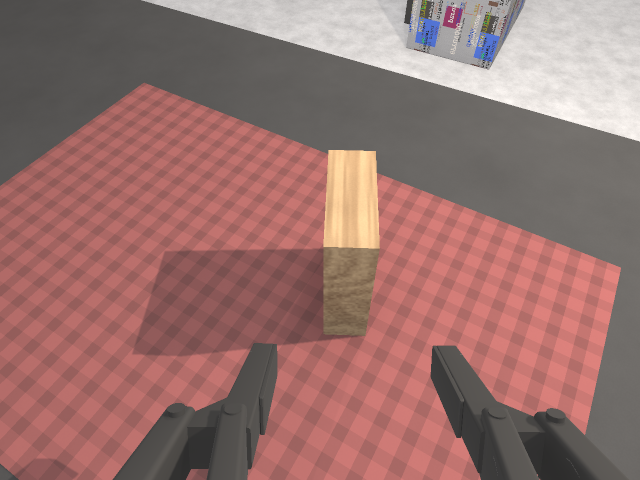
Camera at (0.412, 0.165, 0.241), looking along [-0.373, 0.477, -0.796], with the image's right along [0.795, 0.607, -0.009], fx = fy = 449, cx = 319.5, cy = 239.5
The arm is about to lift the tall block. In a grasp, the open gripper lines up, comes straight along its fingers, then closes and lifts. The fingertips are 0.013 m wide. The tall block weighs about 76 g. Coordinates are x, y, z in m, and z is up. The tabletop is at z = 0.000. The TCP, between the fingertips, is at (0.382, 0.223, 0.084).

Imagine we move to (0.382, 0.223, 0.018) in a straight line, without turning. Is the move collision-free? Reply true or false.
true
